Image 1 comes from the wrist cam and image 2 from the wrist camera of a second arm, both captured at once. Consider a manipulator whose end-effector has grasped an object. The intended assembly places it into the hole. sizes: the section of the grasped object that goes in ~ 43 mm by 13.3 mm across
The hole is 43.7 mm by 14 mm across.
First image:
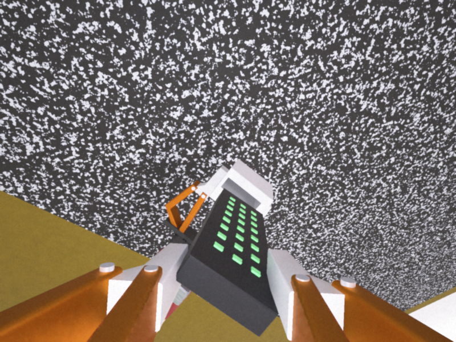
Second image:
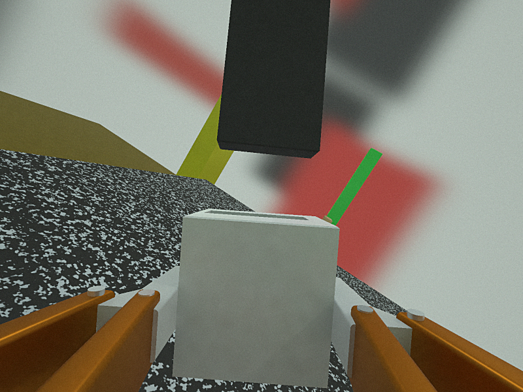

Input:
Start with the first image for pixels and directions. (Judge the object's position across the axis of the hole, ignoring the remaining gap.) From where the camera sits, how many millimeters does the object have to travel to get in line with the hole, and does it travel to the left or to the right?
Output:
2.4 mm, to the left

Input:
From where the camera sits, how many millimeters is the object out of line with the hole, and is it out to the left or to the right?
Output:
2.4 mm, to the right

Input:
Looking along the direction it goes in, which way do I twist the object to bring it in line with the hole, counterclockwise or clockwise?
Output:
Twist it 4° clockwise.

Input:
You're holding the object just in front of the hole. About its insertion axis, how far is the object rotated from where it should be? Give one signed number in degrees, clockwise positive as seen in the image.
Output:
-4°

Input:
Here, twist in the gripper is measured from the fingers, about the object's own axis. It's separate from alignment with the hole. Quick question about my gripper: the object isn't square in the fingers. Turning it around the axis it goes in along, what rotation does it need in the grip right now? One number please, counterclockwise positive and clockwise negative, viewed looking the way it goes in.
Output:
31°

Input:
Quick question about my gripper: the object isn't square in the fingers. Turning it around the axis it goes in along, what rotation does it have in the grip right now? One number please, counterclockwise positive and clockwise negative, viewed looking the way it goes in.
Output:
-31°

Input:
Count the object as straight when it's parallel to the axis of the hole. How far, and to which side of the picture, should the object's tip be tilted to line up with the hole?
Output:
3° to the right

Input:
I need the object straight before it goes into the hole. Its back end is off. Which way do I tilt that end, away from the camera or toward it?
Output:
Away from the camera.

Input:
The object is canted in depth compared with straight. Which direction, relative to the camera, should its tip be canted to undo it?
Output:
Toward the camera

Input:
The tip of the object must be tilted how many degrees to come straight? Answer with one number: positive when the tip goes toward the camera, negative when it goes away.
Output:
+5°
